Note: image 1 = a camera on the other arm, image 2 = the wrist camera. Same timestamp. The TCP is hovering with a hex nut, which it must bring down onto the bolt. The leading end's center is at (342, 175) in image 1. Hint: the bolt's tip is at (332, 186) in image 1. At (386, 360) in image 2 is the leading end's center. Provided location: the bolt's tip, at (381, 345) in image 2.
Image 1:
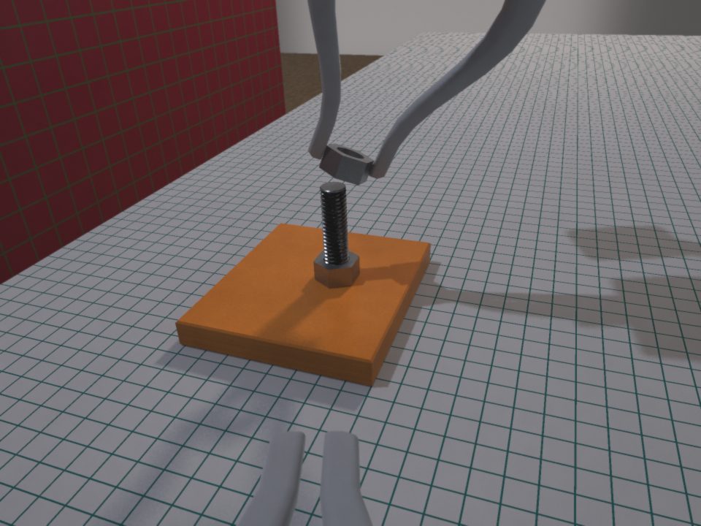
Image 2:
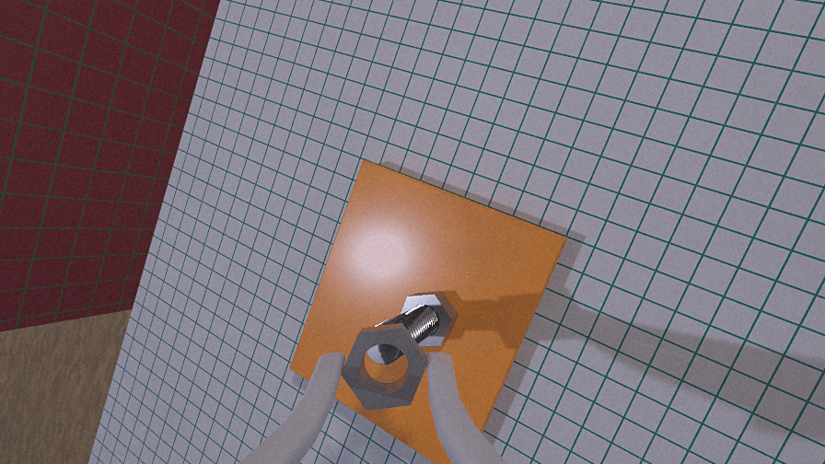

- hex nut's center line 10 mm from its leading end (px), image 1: (350, 153)
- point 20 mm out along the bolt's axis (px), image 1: (330, 142)
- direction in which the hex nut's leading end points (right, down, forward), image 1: [-0.34, 0.86, 0.37]
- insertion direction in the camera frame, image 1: [0.03, 0.87, 0.50]
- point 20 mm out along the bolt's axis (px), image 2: (345, 365)
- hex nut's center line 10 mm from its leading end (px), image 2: (384, 368)
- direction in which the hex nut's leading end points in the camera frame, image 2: [0.00, 0.10, 1.00]
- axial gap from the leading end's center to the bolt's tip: 5.8 mm
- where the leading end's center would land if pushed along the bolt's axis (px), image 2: (395, 354)
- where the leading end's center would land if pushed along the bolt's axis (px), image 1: (343, 187)

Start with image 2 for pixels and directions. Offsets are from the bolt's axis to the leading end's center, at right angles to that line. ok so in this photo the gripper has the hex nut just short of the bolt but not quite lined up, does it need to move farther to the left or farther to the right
farther to the left

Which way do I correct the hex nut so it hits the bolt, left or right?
left

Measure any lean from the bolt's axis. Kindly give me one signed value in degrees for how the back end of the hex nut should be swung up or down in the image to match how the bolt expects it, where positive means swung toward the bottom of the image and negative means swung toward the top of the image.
+5°

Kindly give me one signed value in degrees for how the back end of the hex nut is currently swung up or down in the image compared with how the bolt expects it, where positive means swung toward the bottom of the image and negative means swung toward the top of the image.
-5°

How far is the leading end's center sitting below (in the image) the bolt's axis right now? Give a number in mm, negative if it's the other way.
+2.1

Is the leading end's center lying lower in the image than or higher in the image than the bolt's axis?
lower

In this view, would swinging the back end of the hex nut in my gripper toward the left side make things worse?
No
